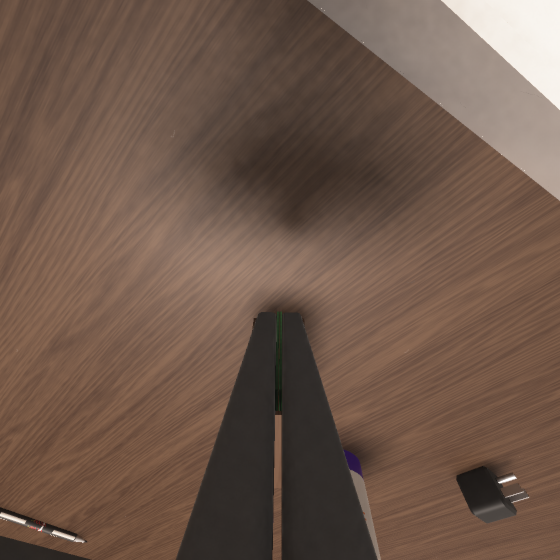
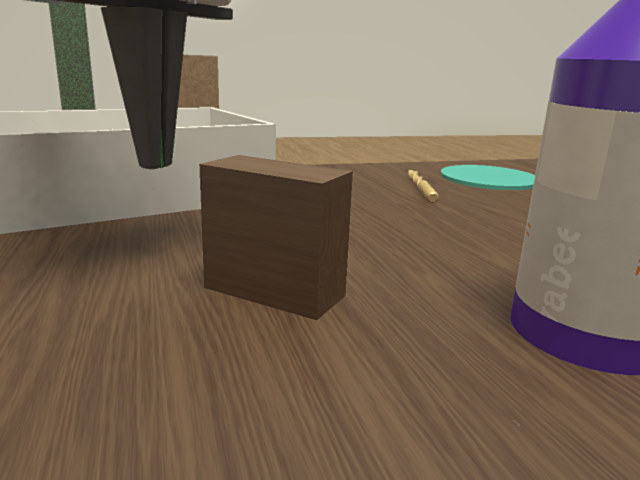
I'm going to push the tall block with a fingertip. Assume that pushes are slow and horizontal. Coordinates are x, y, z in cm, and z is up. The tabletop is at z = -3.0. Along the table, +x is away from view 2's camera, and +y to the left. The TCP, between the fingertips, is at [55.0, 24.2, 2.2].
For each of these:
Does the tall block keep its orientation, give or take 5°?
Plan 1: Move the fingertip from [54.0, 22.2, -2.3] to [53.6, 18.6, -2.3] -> No
